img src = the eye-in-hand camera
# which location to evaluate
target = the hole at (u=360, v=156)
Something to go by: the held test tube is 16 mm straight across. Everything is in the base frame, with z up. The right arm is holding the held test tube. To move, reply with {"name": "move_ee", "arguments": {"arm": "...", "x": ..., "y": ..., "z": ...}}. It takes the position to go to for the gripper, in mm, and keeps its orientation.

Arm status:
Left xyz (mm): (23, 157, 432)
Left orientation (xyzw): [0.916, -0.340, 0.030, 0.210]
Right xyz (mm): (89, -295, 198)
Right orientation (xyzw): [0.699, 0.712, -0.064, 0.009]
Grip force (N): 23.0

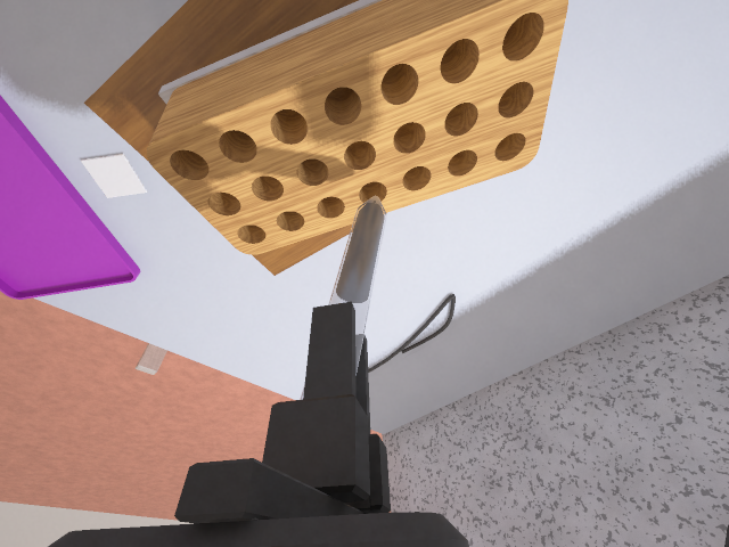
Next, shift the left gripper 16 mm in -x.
{"name": "move_ee", "arguments": {"arm": "left", "x": 7, "y": 157, "z": 432}}

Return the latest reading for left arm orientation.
[0.916, -0.340, 0.030, 0.210]
